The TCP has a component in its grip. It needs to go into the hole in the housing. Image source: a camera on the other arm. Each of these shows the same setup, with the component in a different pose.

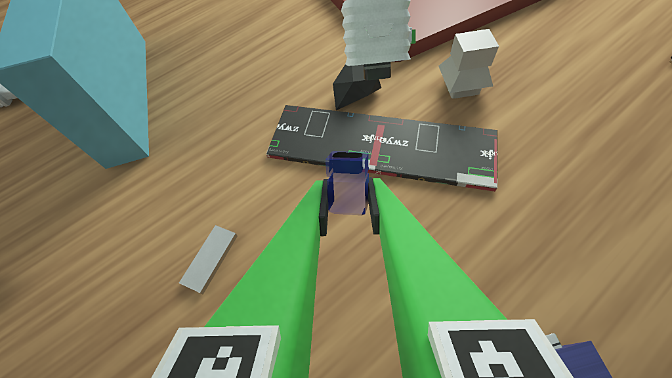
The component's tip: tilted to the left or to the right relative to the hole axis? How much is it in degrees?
2.8° right
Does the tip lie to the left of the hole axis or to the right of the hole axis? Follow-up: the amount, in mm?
12.0 mm right
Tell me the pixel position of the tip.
(377,78)
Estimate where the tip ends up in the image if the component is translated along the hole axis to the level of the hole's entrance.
(377,140)
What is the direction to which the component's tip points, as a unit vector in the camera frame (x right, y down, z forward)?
[0.10, 0.90, 0.42]

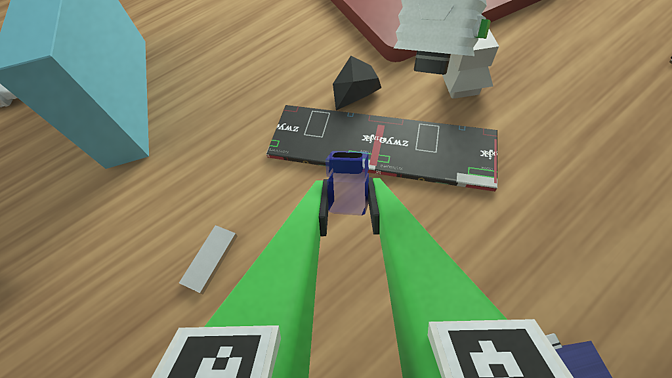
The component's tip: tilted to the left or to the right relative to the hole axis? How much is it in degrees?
7.5° left
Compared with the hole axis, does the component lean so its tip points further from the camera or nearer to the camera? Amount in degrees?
1.3° nearer
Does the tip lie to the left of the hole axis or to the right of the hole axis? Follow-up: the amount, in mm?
28.3 mm right
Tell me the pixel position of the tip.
(429,72)
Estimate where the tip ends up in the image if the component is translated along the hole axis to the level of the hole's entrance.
(424,155)
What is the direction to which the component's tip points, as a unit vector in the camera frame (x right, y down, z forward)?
[-0.09, 0.90, 0.42]

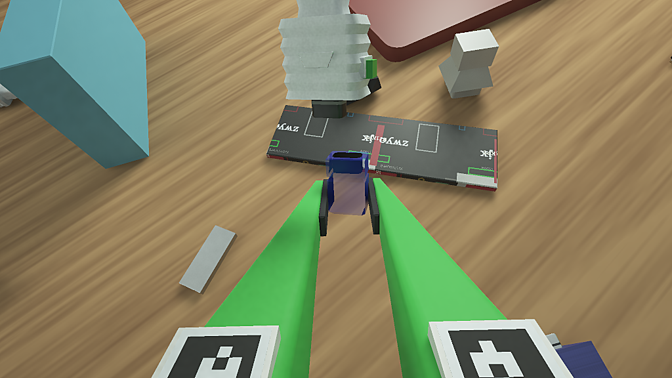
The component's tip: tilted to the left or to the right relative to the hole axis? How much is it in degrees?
0.0°
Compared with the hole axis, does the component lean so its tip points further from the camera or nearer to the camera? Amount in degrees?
0.0°
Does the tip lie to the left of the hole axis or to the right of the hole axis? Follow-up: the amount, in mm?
5.5 mm left
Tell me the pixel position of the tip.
(329,116)
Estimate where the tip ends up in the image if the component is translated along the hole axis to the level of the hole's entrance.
(332,170)
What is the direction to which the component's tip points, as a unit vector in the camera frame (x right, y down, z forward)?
[0.05, 0.90, 0.42]

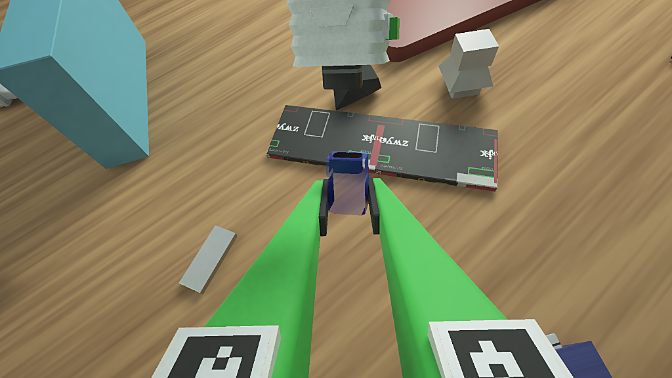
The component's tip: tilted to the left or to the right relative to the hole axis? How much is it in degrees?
0.0°
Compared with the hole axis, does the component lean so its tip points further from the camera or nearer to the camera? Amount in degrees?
0.0°
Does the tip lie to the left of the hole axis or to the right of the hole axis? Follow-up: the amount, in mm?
0.7 mm left
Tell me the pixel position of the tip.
(342,88)
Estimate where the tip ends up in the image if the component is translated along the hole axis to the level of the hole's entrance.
(346,182)
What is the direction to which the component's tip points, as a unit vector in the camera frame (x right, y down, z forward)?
[0.05, 0.90, 0.42]

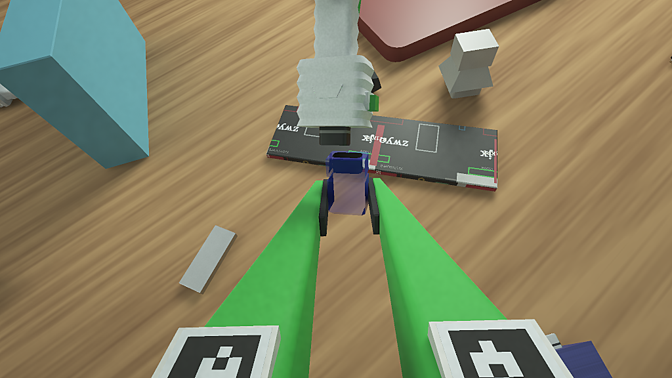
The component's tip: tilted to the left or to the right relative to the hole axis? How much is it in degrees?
3.4° left
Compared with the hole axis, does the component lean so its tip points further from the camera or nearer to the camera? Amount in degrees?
16.4° nearer
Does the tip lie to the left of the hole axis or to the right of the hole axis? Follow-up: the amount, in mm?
4.5 mm left
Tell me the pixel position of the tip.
(334,145)
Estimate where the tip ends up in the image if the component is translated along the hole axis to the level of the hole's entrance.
(335,163)
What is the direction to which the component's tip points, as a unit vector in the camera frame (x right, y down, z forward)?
[-0.02, 0.99, 0.15]

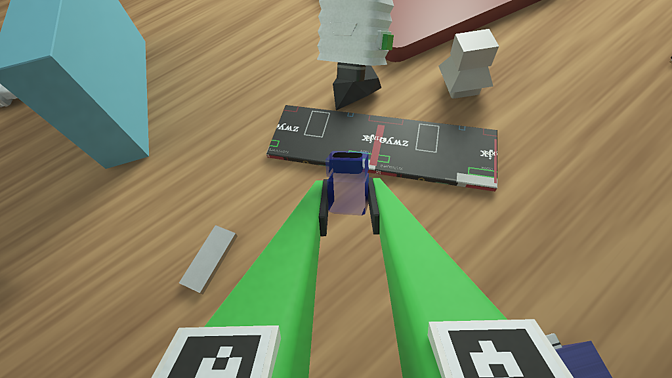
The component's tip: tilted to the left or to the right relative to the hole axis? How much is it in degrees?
6.2° left
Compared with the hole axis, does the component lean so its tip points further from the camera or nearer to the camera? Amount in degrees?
0.3° further
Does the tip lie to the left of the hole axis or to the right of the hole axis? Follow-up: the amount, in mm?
2.0 mm right
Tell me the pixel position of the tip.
(350,79)
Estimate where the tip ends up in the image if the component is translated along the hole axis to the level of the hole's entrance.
(352,145)
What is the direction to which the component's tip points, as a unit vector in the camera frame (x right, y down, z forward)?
[-0.06, 0.90, 0.43]

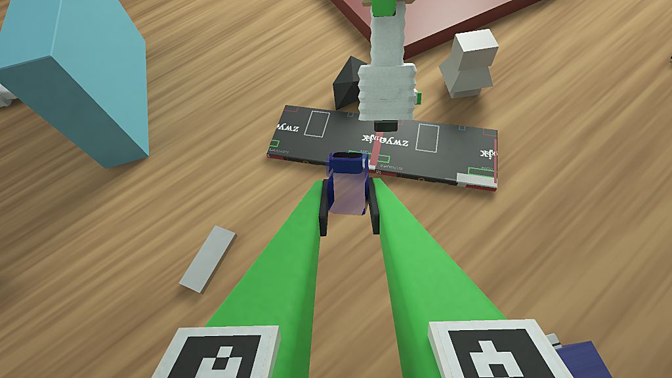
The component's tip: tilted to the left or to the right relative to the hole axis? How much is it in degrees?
0.0°
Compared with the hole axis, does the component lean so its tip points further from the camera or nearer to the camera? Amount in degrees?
0.0°
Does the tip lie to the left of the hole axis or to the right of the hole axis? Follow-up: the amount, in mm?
15.8 mm right
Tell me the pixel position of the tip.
(385,130)
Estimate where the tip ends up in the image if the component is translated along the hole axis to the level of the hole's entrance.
(385,134)
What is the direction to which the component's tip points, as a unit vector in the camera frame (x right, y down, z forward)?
[0.05, 0.90, 0.42]

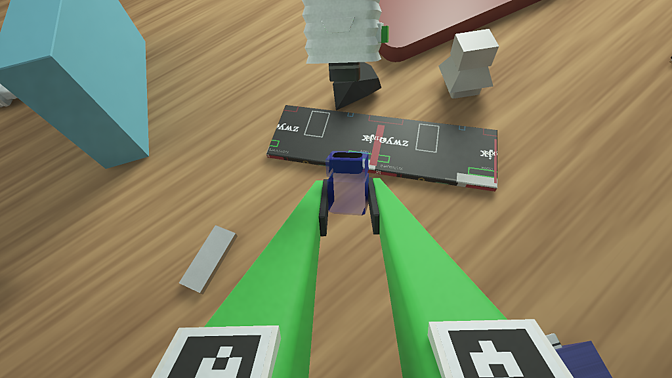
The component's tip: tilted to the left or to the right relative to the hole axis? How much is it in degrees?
0.0°
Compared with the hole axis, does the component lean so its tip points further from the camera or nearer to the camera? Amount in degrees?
0.0°
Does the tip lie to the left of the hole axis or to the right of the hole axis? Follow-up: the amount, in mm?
0.0 mm
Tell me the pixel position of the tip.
(344,80)
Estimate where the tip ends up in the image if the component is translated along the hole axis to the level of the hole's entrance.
(347,155)
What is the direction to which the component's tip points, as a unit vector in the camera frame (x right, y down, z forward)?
[0.05, 0.90, 0.42]
